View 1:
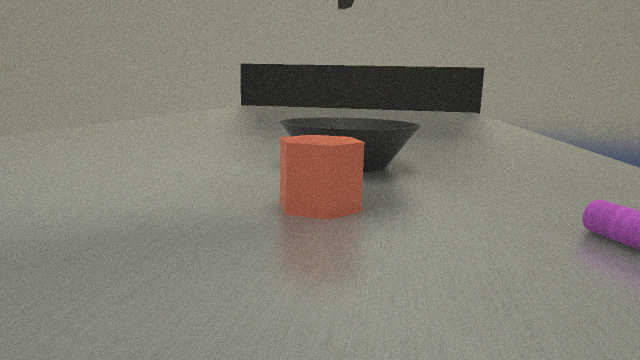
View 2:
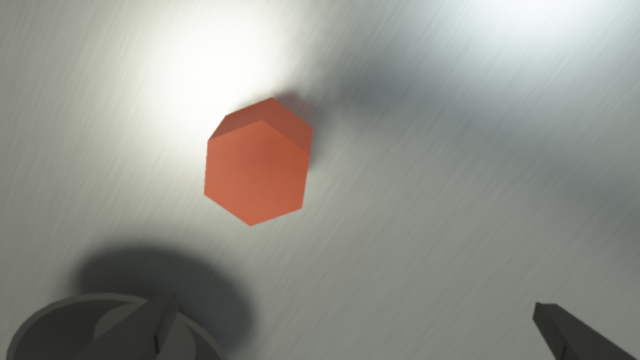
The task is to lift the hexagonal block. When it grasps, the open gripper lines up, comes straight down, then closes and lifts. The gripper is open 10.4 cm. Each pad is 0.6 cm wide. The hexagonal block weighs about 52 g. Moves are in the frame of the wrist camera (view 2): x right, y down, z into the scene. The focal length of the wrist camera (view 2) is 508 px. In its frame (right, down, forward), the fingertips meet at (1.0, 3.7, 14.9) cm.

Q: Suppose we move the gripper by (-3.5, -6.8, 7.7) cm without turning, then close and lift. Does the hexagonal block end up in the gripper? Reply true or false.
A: false
